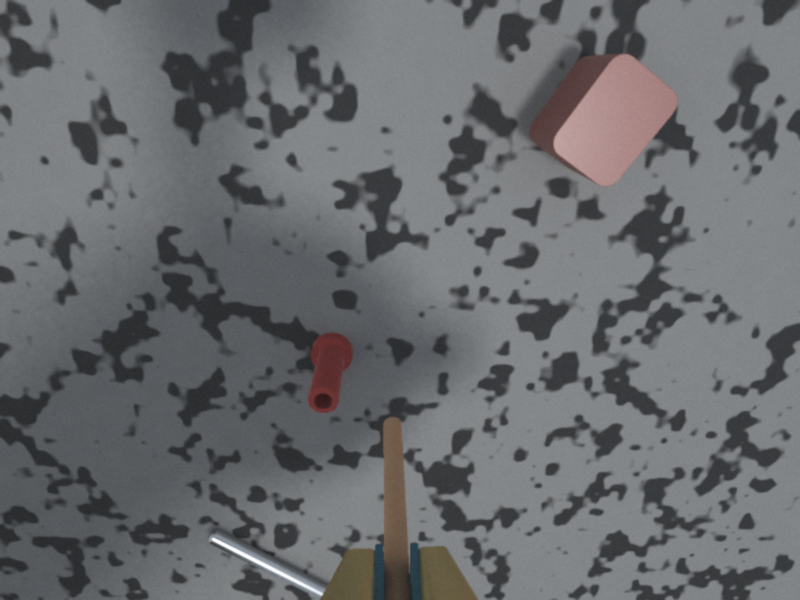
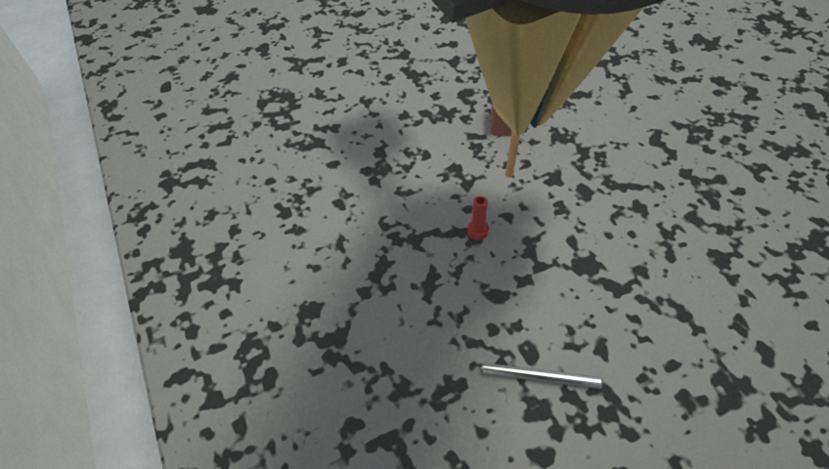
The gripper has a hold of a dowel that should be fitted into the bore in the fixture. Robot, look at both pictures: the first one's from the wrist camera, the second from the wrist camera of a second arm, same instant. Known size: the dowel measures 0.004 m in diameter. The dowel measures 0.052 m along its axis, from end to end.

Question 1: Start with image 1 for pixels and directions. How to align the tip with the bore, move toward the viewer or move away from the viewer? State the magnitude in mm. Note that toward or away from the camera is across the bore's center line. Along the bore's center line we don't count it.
away, 2 mm
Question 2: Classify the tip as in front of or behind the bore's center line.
in front
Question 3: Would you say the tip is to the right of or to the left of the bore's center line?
right
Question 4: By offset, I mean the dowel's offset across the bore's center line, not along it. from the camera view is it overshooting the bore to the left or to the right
to the right
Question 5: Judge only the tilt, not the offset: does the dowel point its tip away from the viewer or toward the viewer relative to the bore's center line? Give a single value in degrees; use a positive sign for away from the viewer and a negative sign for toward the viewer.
-1
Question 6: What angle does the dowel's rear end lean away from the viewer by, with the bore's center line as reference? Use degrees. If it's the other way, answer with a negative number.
1
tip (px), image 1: [392, 423]
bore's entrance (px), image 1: [323, 401]
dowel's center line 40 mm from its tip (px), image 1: [397, 588]
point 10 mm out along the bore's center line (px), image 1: [318, 427]
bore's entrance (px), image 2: [480, 200]
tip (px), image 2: [509, 175]
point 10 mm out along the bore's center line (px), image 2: [481, 186]
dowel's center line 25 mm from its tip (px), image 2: [515, 137]
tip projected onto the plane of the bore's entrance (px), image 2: [507, 187]
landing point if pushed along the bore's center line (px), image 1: [392, 400]
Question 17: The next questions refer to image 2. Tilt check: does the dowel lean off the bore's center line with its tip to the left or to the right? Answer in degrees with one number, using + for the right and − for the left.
-1
